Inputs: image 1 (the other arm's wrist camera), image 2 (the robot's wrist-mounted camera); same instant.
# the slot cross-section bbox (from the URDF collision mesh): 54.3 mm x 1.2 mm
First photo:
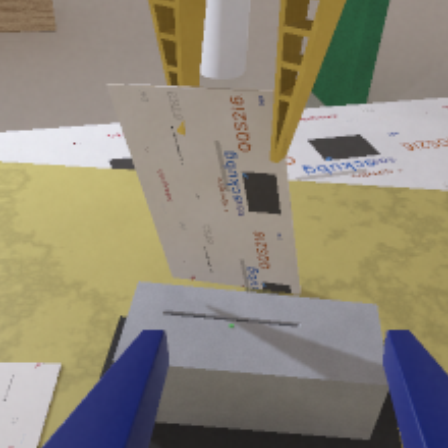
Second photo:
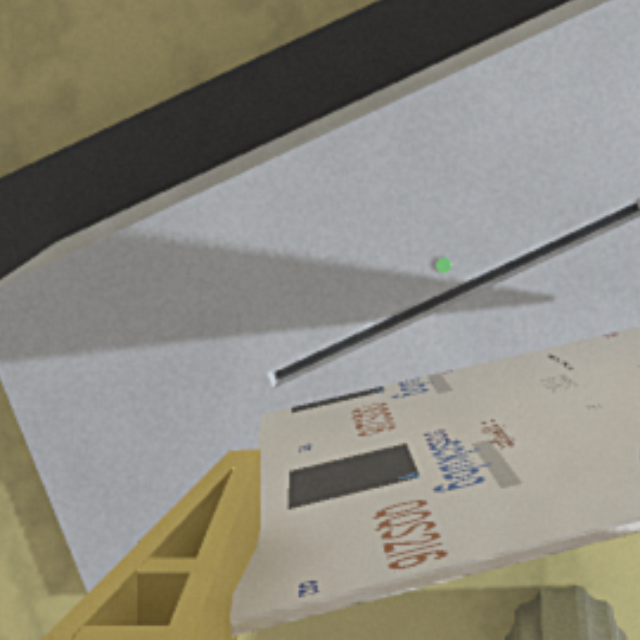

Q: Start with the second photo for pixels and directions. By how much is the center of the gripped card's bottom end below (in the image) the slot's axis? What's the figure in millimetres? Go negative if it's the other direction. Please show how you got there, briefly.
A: Tip at (476,368), slot at (456,292)
Gap along the axis ≈ 12.1 mm
Pushed straight in, it lands at (479,340)
Its miss has a component of 47.2 px down in the image
Scale that way ≈ 7.68 px/mm
Offset = 47.2 / 7.68 = 6.1 mm
So: 6.1
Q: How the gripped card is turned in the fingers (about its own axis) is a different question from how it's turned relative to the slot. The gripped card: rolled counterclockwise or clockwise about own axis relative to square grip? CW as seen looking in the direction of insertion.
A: Counterclockwise
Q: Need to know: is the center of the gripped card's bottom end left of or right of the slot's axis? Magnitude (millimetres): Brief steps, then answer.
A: Tip at (476,368), slot at (456,292)
Gap along the axis ≈ 12.1 mm
Pushed straight in, it lands at (479,340)
Its miss has a component of 23.1 px right
Scale that way ≈ 7.43 px/mm
Offset = 23.1 / 7.43 = 3.1 mm
So: 3.1 mm right
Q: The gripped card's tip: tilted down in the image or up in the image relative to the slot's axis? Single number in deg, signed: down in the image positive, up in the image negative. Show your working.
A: Tip at (476,368)
50 mm back along its center line: (542,435)
If it were straight, that would be at (460,539)
The difference has a component of 99.0 px up in the image
At about 11.49 px/mm, that's 99.0 / 11.49 = 8.6 mm
Its tail end leans asin(8.6 / 50) = 10° that way, so its tip points down in the image
So: 10
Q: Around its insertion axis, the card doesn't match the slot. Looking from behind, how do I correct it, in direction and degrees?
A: Counter-clockwise by 14°
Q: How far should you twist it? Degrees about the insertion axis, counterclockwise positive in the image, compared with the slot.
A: +14
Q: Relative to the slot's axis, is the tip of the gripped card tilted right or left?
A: Left
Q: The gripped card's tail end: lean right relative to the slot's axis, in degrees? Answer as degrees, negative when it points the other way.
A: 9
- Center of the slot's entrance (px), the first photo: (232,318)
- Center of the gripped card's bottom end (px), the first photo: (234,285)
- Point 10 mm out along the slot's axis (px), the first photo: (233,301)
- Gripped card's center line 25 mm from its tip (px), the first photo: (224,239)
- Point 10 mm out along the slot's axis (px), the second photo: (452,312)
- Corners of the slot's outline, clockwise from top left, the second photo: (279,370), (629,206), (633,214), (283,379)
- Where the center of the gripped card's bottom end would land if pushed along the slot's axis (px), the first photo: (233,306)
